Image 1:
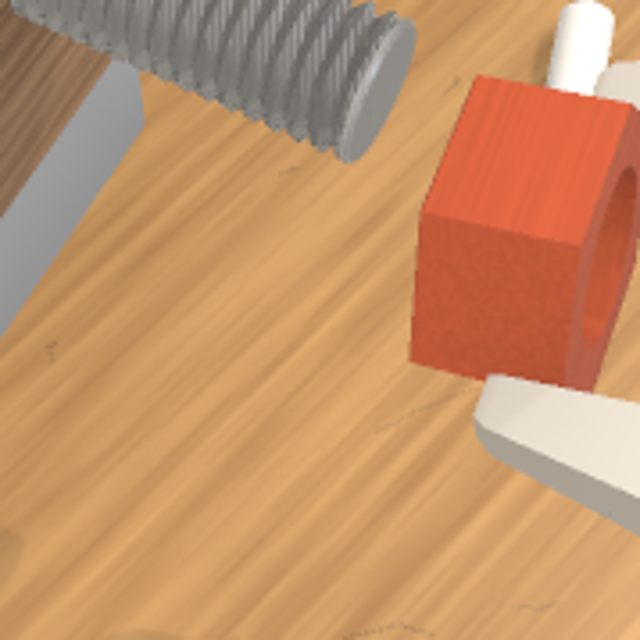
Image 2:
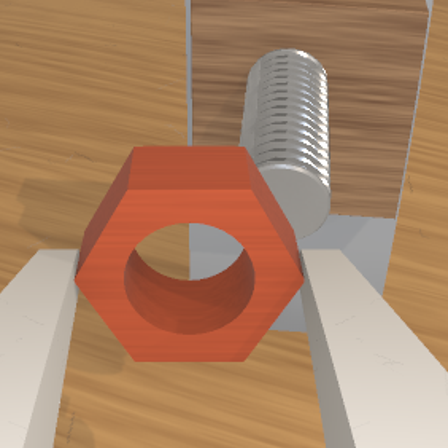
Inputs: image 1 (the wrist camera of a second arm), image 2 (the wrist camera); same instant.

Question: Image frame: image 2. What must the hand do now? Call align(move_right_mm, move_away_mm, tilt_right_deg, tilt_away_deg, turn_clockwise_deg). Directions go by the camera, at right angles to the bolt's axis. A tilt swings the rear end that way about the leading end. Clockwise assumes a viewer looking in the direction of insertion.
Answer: align(16.5, 5.9, -6, 12, 0)
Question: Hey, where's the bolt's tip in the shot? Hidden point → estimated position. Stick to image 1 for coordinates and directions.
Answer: [383, 93]
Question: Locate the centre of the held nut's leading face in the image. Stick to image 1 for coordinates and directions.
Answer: [461, 224]
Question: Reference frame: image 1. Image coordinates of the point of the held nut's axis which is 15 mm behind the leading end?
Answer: [592, 253]
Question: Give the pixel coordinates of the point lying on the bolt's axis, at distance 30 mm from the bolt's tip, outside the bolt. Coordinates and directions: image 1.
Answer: [611, 193]
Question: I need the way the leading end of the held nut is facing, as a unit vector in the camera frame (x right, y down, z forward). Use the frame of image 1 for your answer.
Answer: [-0.91, -0.22, 0.37]
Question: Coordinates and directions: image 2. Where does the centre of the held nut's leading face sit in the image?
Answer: [189, 229]
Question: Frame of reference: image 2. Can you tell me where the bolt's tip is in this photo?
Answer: [281, 205]
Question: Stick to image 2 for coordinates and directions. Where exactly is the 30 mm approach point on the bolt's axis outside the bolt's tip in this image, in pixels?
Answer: [275, 316]
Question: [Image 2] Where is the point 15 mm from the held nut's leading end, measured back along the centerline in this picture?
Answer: [189, 274]
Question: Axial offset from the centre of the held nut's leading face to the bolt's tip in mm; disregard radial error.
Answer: 17.3 mm
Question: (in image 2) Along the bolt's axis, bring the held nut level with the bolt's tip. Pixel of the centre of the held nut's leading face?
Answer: [200, 171]
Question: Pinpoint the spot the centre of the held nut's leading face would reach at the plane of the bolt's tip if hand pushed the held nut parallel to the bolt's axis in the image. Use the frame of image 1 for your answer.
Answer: [324, 162]
